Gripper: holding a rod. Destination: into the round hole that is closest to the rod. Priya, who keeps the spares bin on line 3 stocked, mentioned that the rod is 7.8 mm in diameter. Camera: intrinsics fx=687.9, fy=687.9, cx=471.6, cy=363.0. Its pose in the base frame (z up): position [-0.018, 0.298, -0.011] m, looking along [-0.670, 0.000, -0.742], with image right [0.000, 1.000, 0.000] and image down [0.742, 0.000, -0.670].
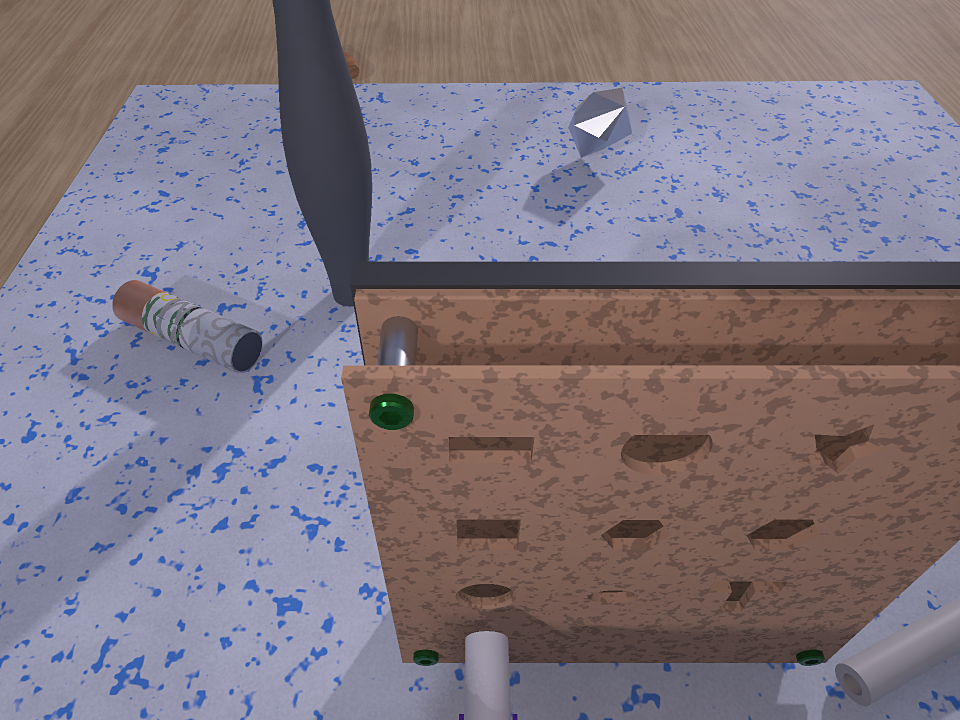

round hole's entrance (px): (485, 596)
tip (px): (486, 639)
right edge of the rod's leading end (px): (508, 639)
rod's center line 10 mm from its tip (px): (487, 698)
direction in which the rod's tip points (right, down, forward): [0.00, -0.74, 0.67]
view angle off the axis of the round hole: 67°
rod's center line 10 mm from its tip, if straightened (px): (487, 698)
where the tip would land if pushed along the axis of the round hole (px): (486, 604)

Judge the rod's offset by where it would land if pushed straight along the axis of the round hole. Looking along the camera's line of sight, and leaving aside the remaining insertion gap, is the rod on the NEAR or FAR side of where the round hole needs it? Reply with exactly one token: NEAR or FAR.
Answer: FAR

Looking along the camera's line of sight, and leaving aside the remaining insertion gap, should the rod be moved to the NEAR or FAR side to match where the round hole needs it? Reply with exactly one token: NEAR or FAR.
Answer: NEAR

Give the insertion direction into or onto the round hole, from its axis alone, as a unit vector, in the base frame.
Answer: [-1.00, 0.00, 0.00]

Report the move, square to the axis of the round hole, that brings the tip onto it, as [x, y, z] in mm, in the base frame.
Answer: [0.0, -0.1, 3.3]

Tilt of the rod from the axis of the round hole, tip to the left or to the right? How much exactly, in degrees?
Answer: 0°

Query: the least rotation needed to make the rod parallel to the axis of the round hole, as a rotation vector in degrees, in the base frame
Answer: [0, 0, 0]
